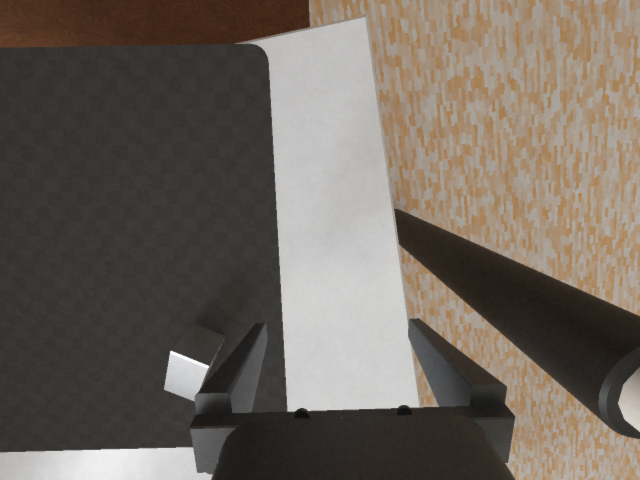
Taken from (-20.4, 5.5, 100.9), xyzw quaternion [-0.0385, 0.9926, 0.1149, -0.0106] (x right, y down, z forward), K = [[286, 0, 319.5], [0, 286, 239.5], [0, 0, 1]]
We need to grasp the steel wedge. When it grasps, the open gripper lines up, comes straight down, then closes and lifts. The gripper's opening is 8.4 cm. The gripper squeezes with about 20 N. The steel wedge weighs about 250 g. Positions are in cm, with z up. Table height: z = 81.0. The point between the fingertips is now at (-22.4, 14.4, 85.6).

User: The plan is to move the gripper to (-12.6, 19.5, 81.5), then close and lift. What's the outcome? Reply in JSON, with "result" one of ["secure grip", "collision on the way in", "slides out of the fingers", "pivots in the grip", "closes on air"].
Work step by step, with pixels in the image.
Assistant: Open fingertips: (145, 354) and (255, 351)
Their height above the table: 0.5 cm
Way in: clear.
The fingers overlap it by 2.9 cm from their tips.
Width at the pads: 3.7 cm
Once gripped, the pads press on it head-on.
Weight: about 250 g
Center of mass: (192, 363), 0.5 cm horizontally from the middle of where it's gripped
The pads can hold that.
Answer: {"result": "secure grip"}

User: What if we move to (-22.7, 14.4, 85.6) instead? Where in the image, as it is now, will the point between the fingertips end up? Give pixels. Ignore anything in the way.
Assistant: (343, 330)

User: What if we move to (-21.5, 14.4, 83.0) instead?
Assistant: (321, 308)

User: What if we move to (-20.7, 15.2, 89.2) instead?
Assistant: (307, 383)

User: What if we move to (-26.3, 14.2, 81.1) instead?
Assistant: (386, 298)

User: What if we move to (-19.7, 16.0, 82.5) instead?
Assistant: (295, 324)

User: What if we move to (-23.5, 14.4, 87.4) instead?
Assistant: (361, 349)

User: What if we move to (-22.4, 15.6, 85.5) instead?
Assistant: (335, 345)
